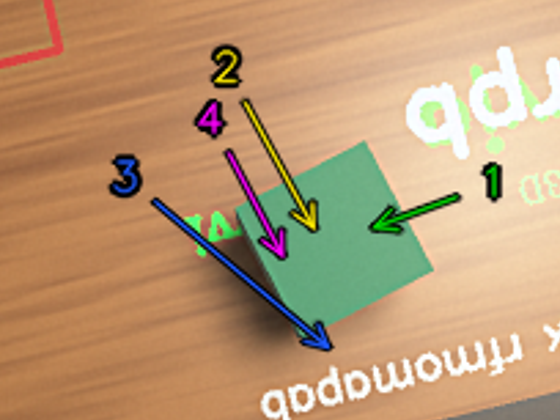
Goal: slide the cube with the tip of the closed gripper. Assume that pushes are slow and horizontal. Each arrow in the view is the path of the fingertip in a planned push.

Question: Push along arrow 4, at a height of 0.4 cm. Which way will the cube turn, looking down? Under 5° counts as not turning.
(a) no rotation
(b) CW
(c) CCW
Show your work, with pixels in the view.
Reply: The push goes from (228, 152) to (282, 254).
In the view, it goes mostly down.
The center of mass is at (329, 244). Projected to the push's height, it's at (325, 248).
The push's line passes left of the center of mass.
Pushing down, left of the center of mass, turns it counterclockwise.
Answer: c
